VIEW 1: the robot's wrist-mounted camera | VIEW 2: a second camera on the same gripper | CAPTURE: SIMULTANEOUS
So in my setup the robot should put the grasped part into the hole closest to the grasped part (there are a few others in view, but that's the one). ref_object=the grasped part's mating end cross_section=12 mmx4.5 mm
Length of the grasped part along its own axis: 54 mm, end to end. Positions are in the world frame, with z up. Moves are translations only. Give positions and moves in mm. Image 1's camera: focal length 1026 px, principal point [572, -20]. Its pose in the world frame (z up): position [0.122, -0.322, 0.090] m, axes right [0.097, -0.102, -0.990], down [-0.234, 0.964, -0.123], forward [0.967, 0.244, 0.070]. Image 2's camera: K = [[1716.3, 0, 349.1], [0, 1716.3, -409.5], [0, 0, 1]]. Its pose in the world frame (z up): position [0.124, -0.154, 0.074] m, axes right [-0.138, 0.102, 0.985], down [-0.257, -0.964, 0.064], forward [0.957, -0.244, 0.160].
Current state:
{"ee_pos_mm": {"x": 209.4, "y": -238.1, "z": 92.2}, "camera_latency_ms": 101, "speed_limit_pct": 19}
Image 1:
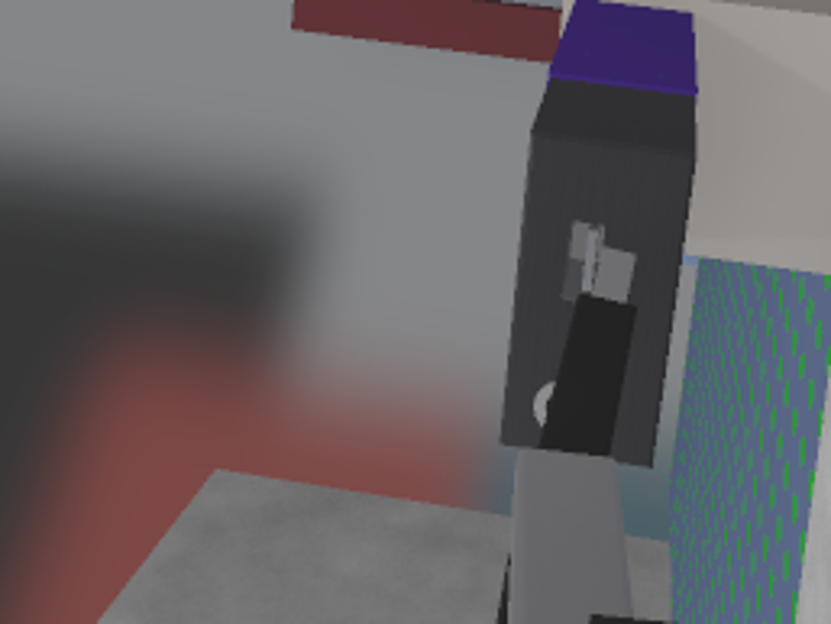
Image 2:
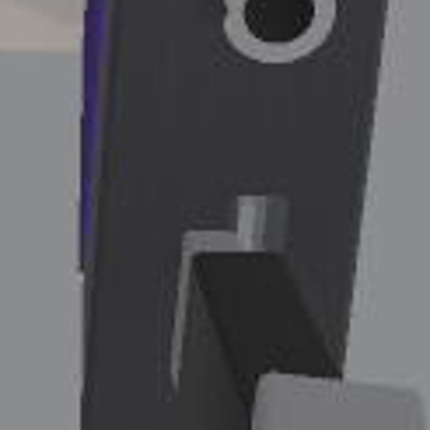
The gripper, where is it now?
{"x": 209.4, "y": -238.1, "z": 92.2}
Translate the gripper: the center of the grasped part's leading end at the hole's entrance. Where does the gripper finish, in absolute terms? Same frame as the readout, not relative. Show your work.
Now at {"x": 209.4, "y": -238.1, "z": 92.2}
Move by {"x": 4.9, "y": 0.5, "z": 4.7}
x: 209.4 + 4.9 = 214.3
y: -238.1 + 0.5 = -237.6
z: 92.2 + 4.7 = 96.9
Answer: {"x": 214.3, "y": -237.6, "z": 96.9}
